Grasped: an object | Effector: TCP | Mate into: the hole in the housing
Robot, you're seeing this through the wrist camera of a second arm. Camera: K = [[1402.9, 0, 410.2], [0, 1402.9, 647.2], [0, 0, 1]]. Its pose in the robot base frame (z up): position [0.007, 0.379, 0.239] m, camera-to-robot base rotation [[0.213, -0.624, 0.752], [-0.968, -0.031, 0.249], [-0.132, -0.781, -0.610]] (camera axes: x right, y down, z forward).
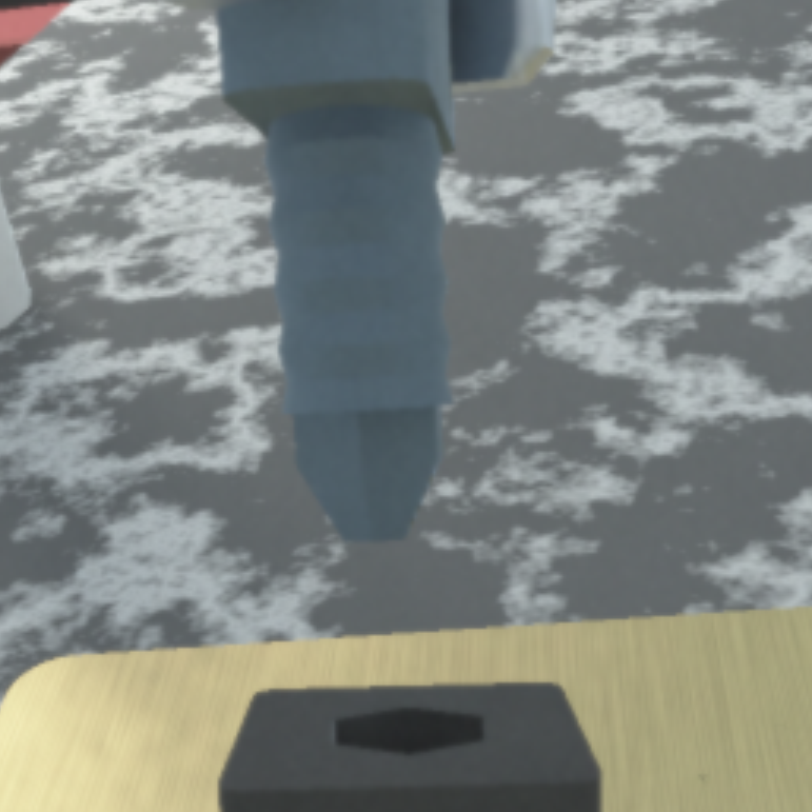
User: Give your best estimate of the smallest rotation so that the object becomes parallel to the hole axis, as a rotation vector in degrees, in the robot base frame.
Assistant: [2, -1, -1]
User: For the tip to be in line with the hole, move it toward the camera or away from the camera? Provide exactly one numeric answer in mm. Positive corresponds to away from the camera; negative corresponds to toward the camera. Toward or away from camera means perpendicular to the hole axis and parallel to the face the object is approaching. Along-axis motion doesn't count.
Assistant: +1.4
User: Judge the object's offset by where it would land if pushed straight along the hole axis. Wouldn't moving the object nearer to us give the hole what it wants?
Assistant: No
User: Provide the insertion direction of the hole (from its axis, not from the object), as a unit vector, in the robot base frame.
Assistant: [-0.44, 0.00, -0.90]
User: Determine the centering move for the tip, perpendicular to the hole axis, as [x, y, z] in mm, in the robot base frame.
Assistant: [1.6, -1.3, -0.8]
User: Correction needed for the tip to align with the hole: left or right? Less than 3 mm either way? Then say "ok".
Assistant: ok
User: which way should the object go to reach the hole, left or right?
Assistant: right
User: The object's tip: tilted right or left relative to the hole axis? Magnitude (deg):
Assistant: right, 2°
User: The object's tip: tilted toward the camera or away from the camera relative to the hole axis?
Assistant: toward
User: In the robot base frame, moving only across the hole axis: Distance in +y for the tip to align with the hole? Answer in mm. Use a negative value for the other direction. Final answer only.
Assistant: -1.3
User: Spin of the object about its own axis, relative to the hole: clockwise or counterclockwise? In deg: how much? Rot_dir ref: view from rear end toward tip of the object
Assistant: clockwise, 6°
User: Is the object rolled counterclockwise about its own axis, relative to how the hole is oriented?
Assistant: no
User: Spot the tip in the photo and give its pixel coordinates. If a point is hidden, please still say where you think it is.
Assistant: (376, 538)
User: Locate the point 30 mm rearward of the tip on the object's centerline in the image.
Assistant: (346, 22)
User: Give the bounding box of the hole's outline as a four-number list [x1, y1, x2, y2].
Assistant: [330, 708, 487, 753]
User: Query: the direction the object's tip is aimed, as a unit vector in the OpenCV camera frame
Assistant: [0.05, 0.98, 0.18]
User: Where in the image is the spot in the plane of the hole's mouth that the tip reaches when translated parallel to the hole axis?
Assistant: (382, 736)
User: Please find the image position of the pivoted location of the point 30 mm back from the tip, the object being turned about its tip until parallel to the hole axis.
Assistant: (360, 17)
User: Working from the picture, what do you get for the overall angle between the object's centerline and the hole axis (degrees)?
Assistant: 3°
